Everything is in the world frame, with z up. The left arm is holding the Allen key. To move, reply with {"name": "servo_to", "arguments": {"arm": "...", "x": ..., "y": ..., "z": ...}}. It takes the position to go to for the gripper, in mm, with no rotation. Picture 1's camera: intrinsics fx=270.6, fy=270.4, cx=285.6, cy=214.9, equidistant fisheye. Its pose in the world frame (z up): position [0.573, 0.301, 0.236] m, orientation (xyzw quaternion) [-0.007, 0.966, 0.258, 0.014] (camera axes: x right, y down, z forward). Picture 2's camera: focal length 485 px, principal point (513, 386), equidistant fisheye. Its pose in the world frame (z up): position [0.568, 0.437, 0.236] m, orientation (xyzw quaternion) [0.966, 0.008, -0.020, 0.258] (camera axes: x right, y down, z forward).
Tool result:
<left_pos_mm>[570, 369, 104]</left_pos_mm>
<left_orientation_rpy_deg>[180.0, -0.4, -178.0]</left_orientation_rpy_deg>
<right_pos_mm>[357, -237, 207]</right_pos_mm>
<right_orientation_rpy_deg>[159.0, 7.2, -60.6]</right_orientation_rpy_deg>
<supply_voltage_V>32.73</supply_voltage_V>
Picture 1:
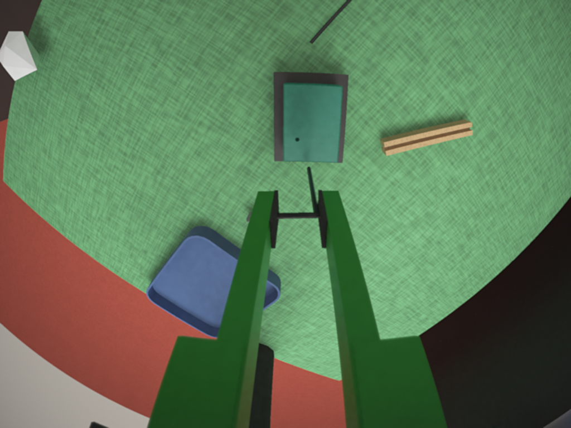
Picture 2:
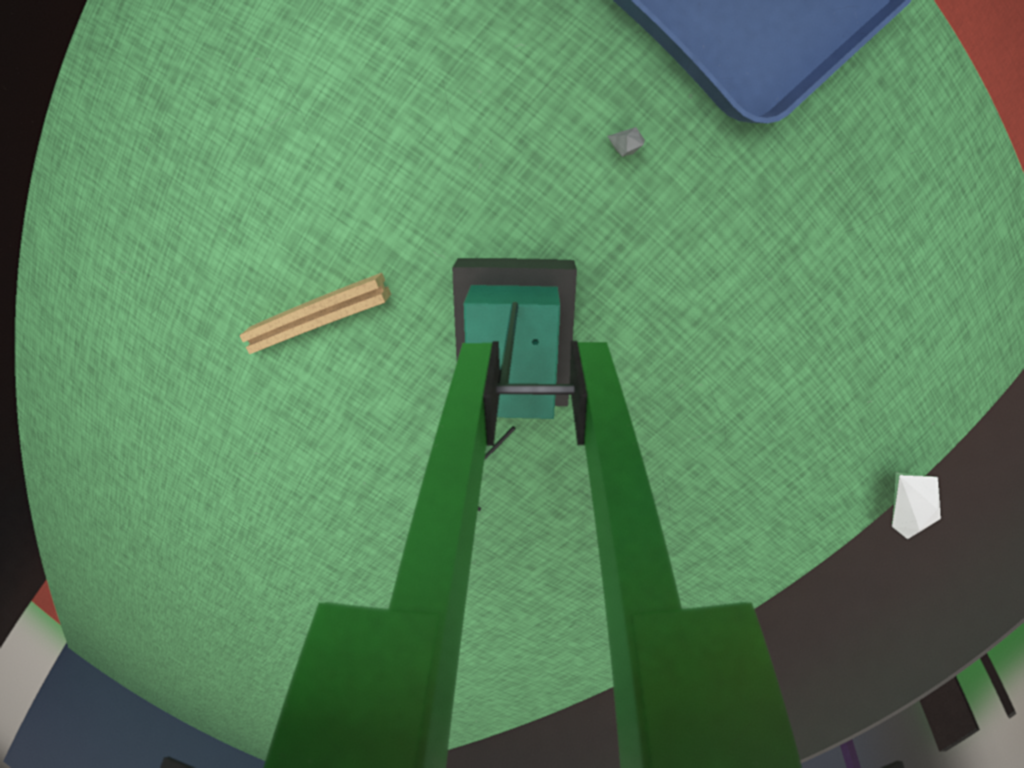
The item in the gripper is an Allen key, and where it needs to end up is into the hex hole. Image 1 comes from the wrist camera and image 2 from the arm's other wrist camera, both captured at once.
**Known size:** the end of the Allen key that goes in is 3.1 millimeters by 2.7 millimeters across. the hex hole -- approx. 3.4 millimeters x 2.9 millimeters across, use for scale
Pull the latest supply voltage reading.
32.73 V
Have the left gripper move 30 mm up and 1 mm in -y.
{"name": "servo_to", "arguments": {"arm": "left", "x": 570, "y": 368, "z": 134}}
